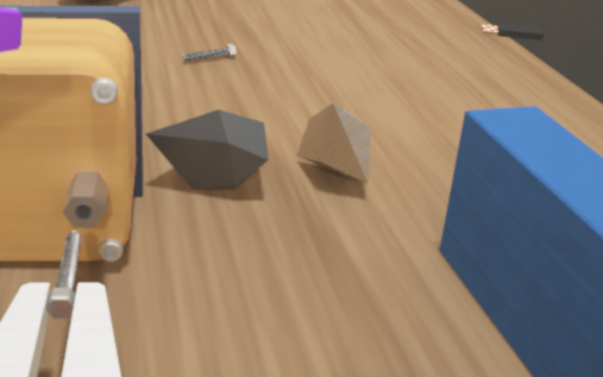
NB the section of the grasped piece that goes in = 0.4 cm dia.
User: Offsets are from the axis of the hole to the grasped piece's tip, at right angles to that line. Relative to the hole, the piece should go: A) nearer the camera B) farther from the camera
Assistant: A
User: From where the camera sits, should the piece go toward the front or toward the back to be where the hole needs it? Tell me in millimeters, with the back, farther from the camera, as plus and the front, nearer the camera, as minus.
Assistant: -2 mm
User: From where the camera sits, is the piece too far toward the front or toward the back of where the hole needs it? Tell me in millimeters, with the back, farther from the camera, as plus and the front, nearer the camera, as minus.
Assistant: +2 mm
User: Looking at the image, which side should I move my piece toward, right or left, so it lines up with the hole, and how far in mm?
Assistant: Right, 1 mm
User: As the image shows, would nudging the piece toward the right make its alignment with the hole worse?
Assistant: No
